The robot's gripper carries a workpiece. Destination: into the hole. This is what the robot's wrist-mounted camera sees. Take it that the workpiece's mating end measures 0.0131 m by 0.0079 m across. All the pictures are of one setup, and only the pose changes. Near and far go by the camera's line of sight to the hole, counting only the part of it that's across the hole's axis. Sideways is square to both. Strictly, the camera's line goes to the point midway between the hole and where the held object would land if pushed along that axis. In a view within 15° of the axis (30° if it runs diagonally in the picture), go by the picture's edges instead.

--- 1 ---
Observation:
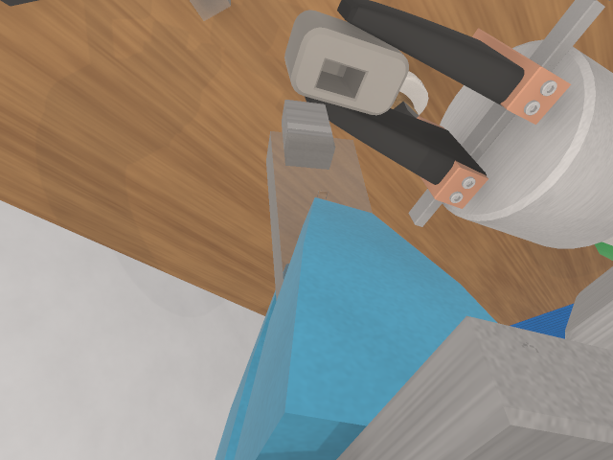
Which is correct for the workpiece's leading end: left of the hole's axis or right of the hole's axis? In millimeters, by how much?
left, 15.6 mm
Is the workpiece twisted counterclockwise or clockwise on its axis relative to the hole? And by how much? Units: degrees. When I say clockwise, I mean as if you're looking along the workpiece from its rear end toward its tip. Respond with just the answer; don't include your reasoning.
counterclockwise, 9°
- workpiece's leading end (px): [302, 112]
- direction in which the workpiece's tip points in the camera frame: [-0.08, -0.72, 0.69]

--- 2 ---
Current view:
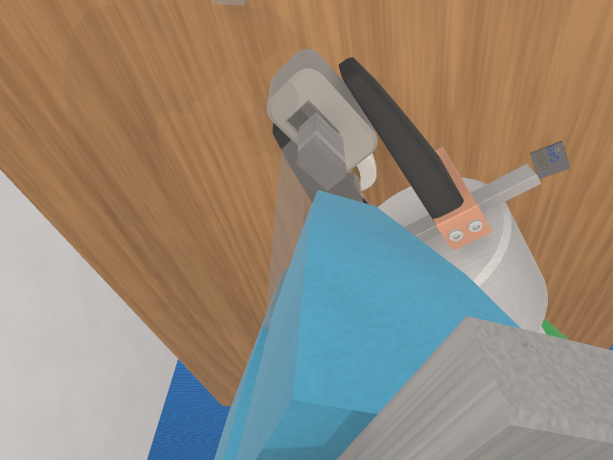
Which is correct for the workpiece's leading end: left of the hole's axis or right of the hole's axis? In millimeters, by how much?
right, 2.7 mm
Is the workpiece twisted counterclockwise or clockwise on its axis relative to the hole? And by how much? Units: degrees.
counterclockwise, 1°
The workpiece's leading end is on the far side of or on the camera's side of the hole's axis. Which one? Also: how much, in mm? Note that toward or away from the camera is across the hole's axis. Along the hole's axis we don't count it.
far side, 1.0 mm
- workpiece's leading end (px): [321, 131]
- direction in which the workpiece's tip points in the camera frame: [0.03, -0.64, 0.76]

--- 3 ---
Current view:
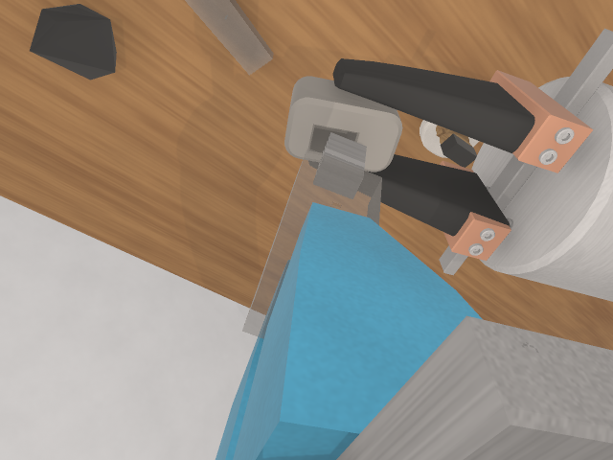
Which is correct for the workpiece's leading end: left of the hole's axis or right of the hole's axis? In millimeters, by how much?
right, 3.8 mm
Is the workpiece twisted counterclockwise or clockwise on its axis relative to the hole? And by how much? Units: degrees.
clockwise, 8°
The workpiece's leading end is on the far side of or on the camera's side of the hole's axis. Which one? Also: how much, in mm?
far side, 1.2 mm
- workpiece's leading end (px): [344, 148]
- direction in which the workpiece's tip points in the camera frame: [0.17, -0.56, 0.81]

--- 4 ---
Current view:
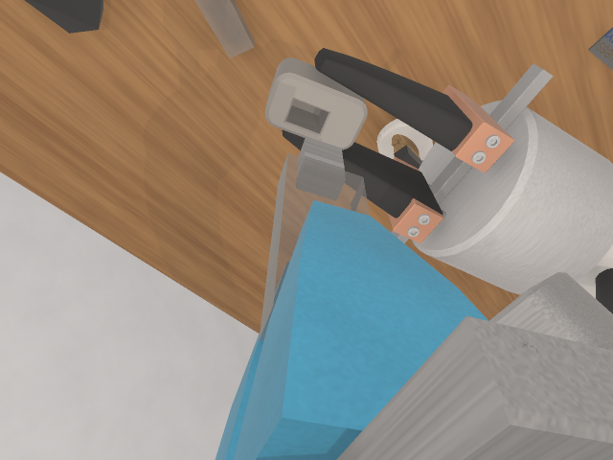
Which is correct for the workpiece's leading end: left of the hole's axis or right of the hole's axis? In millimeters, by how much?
right, 4.4 mm
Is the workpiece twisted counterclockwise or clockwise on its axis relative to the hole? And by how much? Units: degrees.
counterclockwise, 3°
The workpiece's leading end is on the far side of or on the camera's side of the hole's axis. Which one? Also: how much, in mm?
far side, 1.9 mm
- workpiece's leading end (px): [319, 151]
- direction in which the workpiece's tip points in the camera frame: [0.03, -0.55, 0.83]

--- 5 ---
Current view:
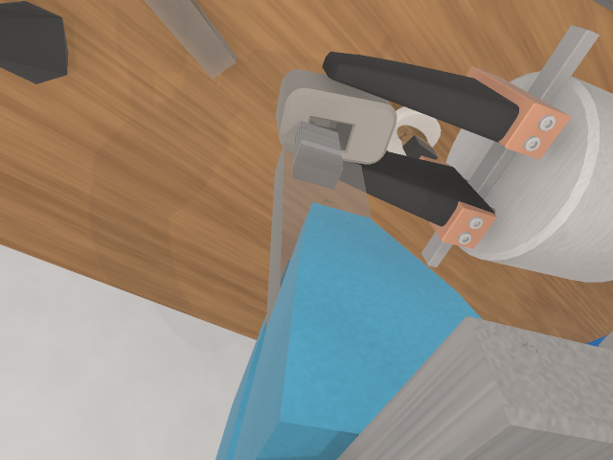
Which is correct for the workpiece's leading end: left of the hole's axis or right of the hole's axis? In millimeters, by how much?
left, 4.4 mm
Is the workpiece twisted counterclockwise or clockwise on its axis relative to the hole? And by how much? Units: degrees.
clockwise, 6°
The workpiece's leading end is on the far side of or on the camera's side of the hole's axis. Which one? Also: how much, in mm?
camera's side, 1.7 mm
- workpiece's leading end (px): [315, 136]
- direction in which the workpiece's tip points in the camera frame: [0.00, -0.62, 0.78]

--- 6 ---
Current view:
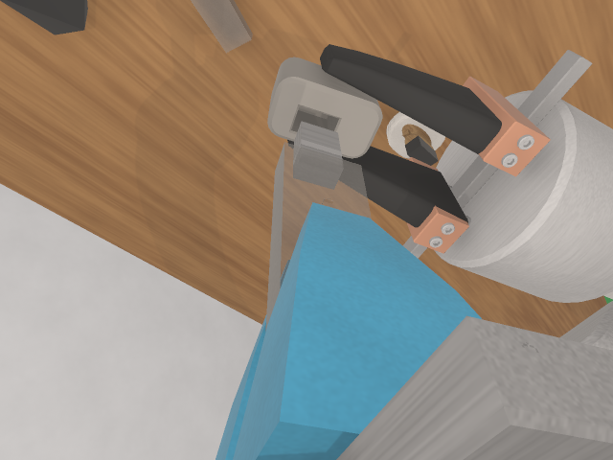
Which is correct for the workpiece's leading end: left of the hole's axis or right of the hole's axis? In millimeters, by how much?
0.0 mm
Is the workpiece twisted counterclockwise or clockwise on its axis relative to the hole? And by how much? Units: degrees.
0°
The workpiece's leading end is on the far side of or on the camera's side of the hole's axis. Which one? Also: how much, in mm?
0.0 mm
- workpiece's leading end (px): [315, 136]
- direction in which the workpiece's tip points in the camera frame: [0.00, -0.62, 0.78]

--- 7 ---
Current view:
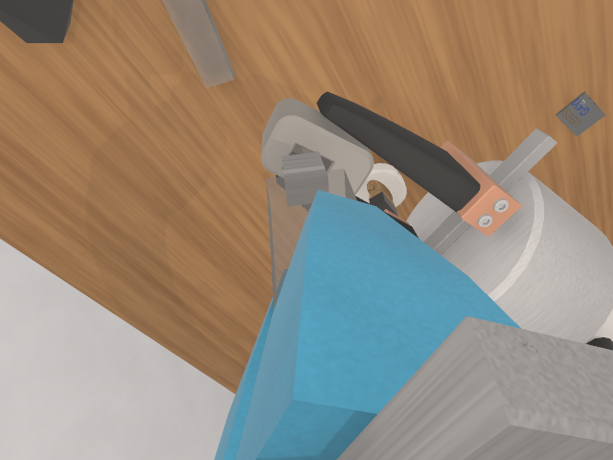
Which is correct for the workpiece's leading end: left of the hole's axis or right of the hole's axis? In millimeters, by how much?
left, 2.4 mm
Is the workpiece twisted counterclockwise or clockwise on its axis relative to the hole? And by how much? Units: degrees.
counterclockwise, 33°
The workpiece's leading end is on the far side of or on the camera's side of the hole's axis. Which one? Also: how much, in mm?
camera's side, 1.7 mm
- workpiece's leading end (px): [301, 163]
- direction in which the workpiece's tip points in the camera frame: [-0.08, -0.50, 0.87]

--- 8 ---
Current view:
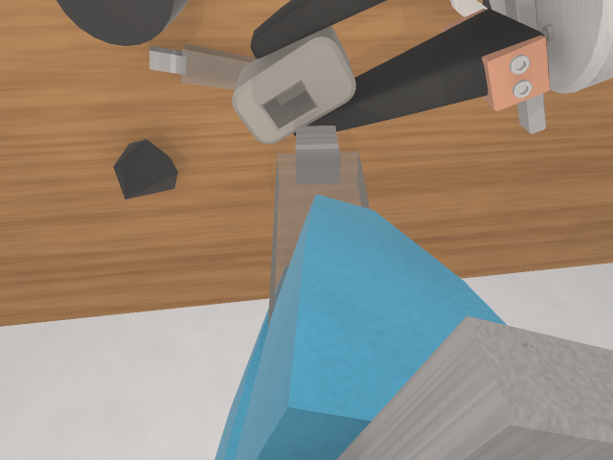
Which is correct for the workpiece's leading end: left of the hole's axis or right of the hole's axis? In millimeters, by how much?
right, 8.8 mm
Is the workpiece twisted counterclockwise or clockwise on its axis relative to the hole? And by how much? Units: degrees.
clockwise, 30°
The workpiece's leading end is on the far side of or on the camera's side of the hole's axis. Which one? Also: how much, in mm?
far side, 9.4 mm
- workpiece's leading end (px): [315, 136]
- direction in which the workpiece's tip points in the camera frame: [0.00, -0.62, 0.78]
